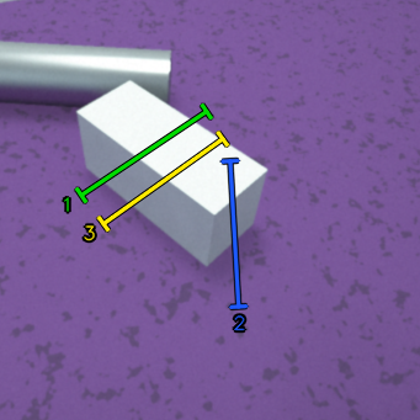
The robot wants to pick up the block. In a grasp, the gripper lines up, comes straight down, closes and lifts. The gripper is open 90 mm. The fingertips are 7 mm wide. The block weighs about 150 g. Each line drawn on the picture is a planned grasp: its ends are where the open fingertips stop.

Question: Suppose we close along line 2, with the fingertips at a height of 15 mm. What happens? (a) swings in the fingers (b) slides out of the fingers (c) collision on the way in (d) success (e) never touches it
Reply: b
